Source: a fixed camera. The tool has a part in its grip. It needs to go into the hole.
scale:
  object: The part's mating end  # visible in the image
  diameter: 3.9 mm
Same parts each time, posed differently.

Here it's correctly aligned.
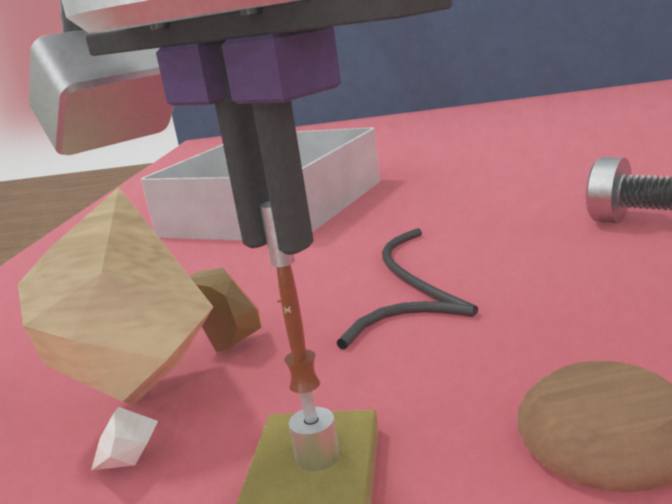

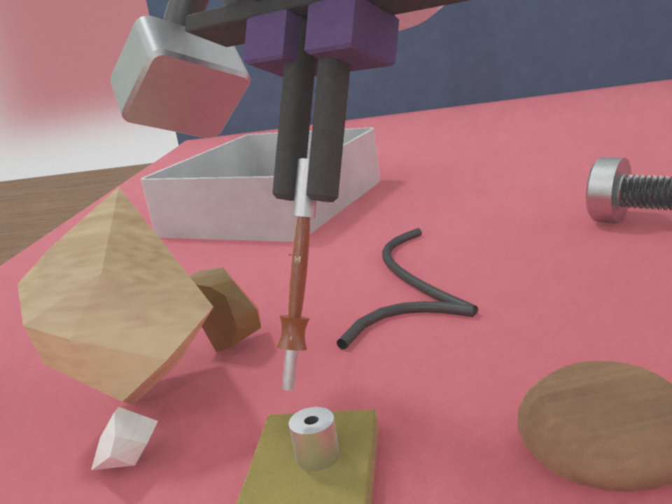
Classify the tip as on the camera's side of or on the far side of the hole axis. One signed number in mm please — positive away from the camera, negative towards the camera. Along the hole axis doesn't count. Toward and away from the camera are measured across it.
1.8

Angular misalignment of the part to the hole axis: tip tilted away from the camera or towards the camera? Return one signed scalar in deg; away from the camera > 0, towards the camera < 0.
-19

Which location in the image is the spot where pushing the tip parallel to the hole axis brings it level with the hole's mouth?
(294, 420)

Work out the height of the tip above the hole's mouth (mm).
11.5

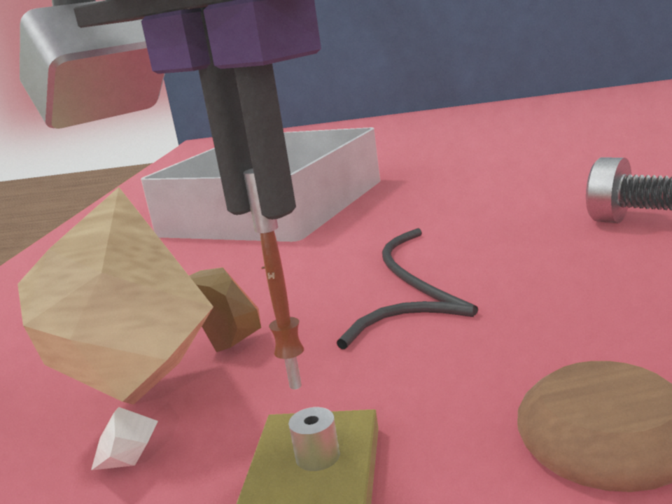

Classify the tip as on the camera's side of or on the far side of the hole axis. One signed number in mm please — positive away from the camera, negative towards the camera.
7.5

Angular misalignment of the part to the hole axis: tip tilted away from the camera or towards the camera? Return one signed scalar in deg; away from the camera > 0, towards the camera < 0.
0

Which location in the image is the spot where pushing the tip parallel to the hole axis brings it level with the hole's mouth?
(299, 408)

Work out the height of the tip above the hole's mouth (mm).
8.5

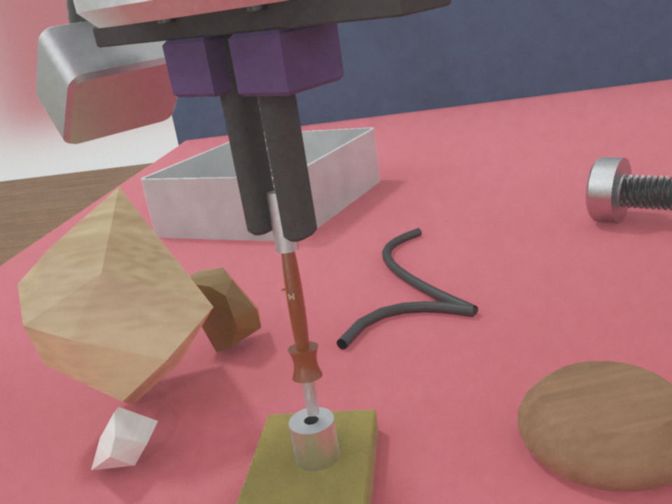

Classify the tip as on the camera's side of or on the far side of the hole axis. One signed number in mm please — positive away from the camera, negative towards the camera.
1.0

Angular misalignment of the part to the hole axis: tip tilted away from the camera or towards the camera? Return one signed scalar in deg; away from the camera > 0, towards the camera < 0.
-6

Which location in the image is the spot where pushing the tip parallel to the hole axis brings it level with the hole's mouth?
(314, 417)

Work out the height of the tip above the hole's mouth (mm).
1.7

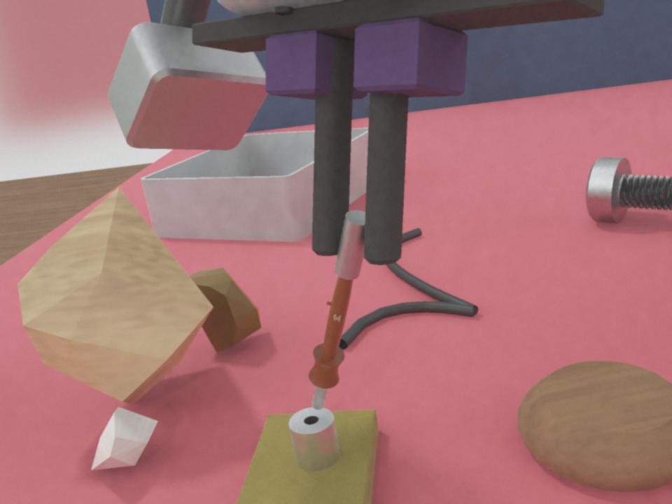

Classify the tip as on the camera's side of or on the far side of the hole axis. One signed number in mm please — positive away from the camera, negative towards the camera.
2.5

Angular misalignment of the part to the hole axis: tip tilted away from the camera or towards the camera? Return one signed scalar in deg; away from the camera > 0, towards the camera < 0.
18

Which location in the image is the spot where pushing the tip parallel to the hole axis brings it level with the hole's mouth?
(319, 414)

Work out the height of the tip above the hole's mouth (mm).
3.3
